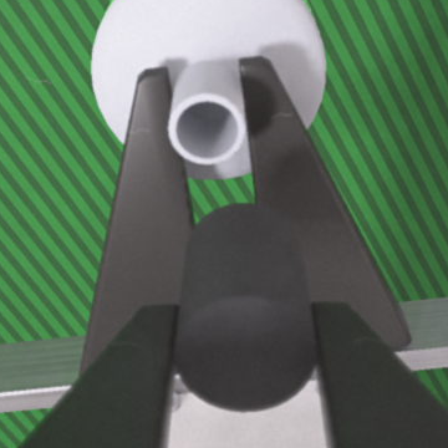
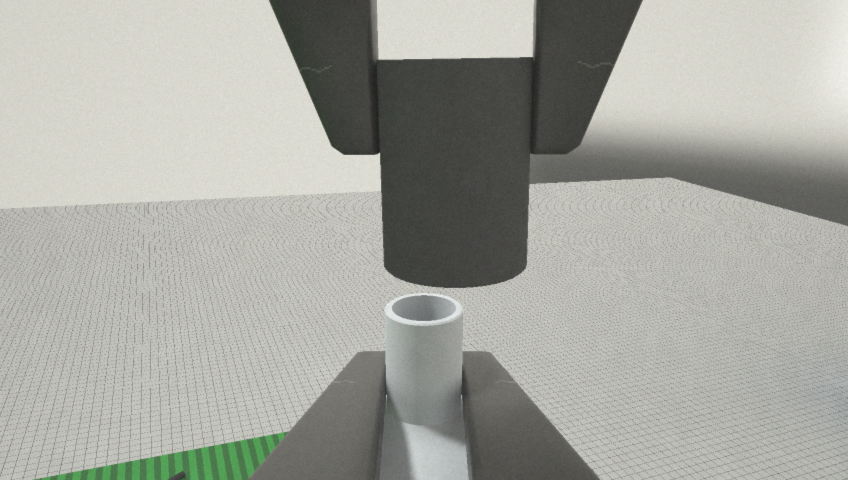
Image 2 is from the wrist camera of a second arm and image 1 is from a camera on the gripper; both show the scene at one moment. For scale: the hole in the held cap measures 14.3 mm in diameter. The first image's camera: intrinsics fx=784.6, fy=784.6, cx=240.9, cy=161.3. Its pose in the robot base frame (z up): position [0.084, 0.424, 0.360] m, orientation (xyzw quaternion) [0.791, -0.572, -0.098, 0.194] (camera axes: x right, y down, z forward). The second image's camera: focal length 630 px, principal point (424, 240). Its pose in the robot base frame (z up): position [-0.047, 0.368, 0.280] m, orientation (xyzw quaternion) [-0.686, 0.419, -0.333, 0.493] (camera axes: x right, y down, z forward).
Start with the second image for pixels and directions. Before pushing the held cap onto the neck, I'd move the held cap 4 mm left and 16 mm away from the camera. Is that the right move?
Yes. It's already straight, so go ahead.
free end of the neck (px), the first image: (207, 130)
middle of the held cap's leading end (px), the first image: (244, 253)
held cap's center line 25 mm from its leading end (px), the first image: (245, 353)
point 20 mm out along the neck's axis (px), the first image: (204, 186)
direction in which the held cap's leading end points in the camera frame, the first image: [-0.01, -0.41, 0.91]
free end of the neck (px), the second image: (424, 307)
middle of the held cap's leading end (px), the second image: (454, 264)
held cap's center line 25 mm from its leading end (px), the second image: (454, 62)
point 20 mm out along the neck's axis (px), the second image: (424, 184)
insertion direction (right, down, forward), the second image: [0.00, 0.95, 0.30]
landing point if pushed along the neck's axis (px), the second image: (453, 355)
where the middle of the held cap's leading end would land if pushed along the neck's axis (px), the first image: (241, 212)
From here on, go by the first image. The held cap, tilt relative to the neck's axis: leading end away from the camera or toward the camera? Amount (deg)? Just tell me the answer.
away, 1°
